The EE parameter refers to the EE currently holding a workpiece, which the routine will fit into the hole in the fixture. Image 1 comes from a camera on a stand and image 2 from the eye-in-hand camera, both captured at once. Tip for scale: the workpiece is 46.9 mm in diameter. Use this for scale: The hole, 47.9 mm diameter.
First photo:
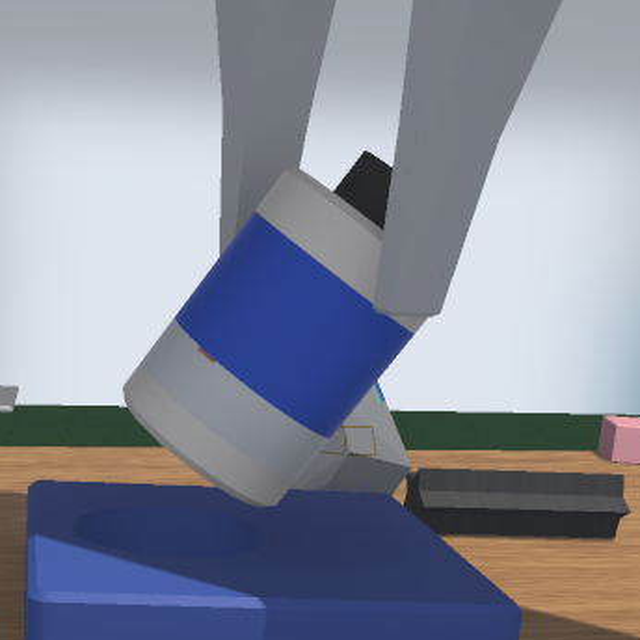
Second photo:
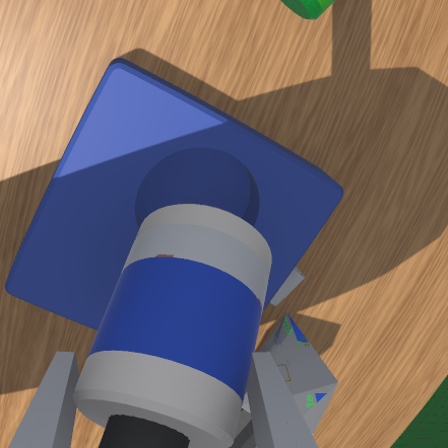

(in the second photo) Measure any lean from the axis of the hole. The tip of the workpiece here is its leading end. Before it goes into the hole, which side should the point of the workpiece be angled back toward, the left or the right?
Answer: It should be angled back toward the left.
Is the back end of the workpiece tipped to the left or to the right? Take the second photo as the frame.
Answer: left
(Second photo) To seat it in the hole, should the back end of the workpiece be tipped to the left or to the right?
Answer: right
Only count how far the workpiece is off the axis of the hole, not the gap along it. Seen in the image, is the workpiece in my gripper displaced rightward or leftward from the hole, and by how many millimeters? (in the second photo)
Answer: Leftward, 2 mm
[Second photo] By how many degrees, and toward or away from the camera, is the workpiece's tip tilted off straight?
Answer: 18.8 degrees, toward the camera.
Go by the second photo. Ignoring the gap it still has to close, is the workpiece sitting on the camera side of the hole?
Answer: No
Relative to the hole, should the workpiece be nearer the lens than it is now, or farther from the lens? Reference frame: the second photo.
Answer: Nearer
